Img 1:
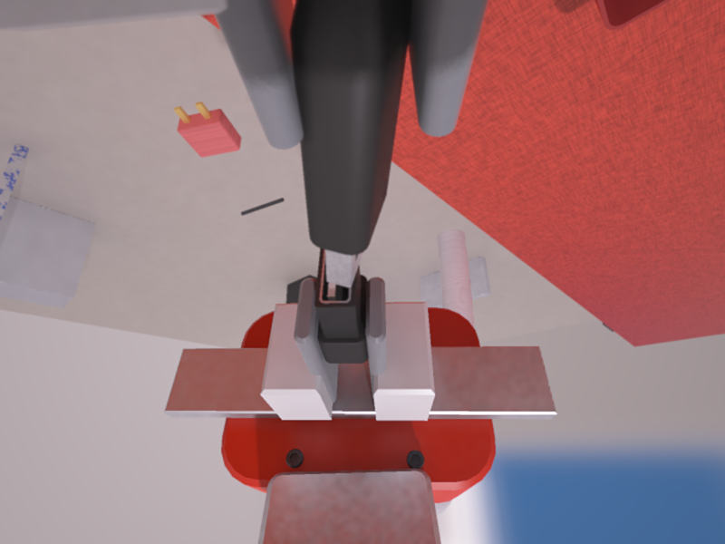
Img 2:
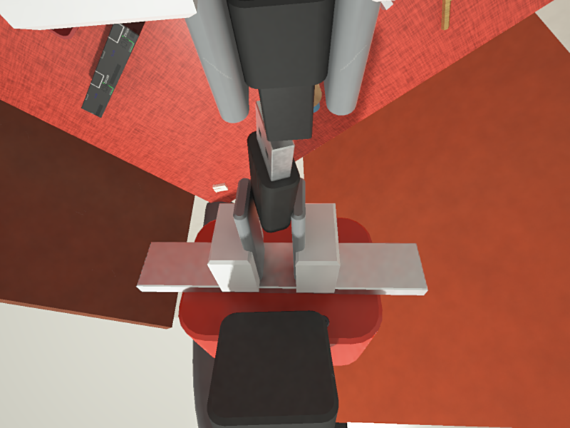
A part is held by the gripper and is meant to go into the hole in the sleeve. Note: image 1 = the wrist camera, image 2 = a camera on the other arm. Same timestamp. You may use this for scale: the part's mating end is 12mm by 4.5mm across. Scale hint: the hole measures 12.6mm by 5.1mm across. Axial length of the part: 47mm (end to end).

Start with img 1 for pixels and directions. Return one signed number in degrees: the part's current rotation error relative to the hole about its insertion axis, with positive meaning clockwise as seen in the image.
15

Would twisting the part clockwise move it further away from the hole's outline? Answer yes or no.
Yes

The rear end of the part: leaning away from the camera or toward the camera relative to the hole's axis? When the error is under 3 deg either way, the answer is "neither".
neither

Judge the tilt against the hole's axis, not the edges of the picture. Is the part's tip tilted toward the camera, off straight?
No.

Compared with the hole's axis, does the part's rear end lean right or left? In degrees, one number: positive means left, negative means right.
-6

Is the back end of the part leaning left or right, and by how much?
Right, 6°

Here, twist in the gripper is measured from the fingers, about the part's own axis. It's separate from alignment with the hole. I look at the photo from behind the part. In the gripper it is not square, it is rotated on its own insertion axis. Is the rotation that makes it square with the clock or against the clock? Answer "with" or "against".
against

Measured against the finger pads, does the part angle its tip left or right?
left

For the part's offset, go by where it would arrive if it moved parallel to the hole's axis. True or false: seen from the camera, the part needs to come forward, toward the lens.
False

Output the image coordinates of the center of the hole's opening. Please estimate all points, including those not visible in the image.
(336, 273)

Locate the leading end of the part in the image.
(348, 259)

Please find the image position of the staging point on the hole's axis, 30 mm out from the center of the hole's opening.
(311, 142)

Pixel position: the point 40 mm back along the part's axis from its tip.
(357, 18)

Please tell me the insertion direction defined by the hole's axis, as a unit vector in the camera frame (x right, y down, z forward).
[0.06, 0.56, 0.83]

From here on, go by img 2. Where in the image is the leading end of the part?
(274, 122)

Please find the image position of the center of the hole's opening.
(287, 103)

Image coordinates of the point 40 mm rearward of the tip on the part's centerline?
(271, 206)

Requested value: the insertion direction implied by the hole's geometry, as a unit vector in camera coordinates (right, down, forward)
[-0.05, -0.34, -0.94]

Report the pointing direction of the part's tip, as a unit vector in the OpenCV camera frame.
[0.06, -0.35, -0.93]

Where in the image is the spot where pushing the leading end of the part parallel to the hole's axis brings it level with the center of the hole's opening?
(272, 105)

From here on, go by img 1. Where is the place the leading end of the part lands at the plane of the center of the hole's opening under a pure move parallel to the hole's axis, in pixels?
(350, 273)
